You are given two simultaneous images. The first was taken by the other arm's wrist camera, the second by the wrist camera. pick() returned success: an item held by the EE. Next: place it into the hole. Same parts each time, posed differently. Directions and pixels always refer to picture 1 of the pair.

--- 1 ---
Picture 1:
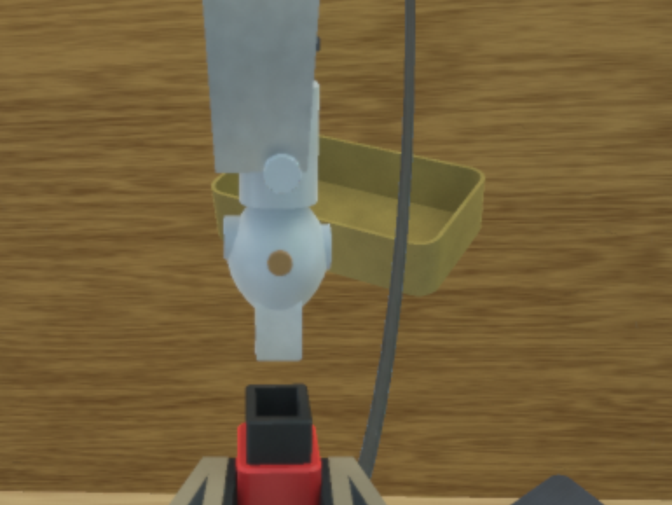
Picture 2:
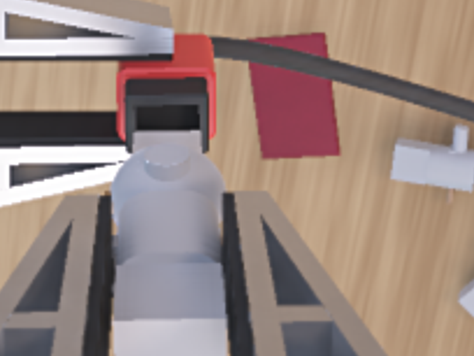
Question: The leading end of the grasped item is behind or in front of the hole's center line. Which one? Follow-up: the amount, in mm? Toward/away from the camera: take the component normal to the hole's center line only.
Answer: 0 mm
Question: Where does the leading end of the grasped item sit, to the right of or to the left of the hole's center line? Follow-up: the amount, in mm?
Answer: 0 mm
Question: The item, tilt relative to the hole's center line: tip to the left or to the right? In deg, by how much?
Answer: 0 deg
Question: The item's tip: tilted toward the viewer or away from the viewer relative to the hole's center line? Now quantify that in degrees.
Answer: 0 deg

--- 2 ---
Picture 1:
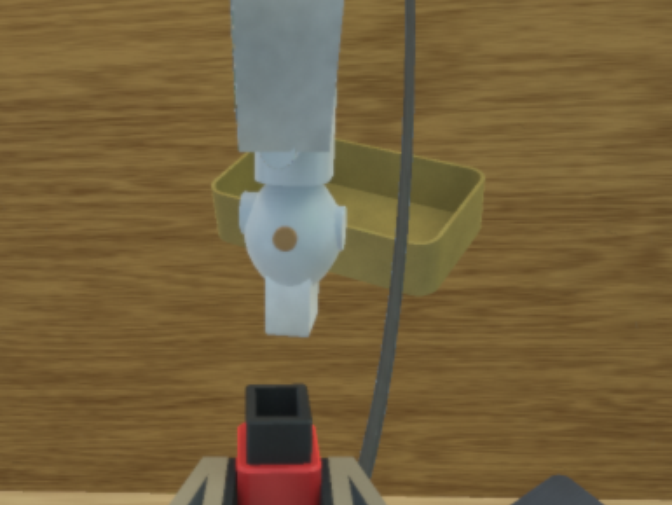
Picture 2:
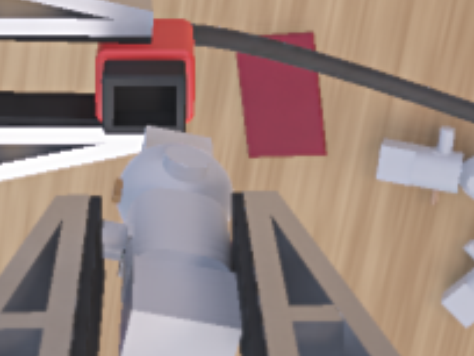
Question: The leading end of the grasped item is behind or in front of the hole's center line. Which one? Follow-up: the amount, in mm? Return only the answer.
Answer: Behind, 5 mm
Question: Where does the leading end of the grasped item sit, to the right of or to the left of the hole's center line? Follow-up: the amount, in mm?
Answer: Right, 2 mm
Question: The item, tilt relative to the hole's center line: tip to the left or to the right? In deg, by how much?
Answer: 0 deg
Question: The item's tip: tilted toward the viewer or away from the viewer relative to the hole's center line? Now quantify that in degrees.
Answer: 0 deg
